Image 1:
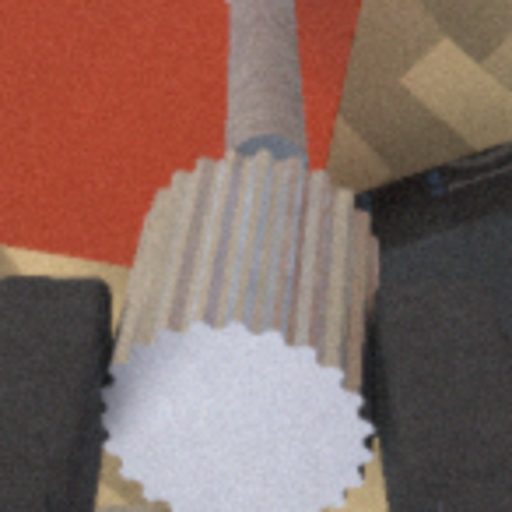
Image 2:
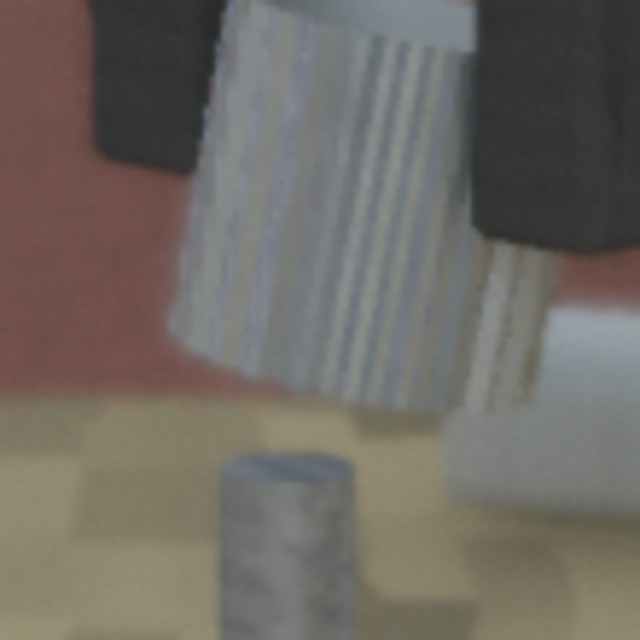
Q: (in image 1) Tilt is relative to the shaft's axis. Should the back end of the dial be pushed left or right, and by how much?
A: Right, 7°
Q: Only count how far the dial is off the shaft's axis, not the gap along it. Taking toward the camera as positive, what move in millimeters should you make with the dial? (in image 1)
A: 3 mm
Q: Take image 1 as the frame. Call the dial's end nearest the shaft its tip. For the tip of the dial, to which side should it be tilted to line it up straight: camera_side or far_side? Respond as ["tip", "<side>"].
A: ["tip", "far_side"]
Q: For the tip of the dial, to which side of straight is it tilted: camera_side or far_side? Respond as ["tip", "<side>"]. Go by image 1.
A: ["tip", "camera_side"]
